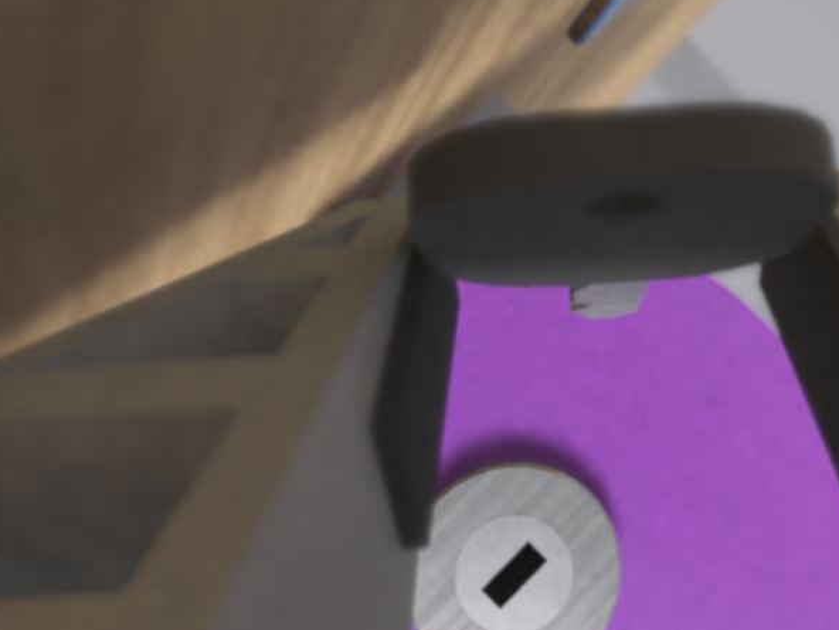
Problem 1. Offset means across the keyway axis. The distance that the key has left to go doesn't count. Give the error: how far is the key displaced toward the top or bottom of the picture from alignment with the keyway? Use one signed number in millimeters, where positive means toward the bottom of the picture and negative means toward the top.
-28.5 mm
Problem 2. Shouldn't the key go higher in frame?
No
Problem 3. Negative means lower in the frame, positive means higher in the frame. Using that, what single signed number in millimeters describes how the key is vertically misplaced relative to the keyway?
+28.5 mm
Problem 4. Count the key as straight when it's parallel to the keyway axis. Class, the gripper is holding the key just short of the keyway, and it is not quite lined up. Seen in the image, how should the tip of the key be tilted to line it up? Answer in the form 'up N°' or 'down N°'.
up 10.9°
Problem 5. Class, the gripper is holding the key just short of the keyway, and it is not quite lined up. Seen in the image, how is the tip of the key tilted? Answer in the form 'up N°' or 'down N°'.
down 10.9°
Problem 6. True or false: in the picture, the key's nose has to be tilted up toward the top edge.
True
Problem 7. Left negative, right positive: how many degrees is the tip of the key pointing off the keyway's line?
7.5°
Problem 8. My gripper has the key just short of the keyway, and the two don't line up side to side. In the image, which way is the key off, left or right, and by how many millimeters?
Right, 8.2 mm
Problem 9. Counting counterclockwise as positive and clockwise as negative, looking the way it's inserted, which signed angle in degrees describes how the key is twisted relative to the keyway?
-41.4°
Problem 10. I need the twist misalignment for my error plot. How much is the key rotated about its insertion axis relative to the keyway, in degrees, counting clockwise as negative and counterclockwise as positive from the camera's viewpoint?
-41.4°
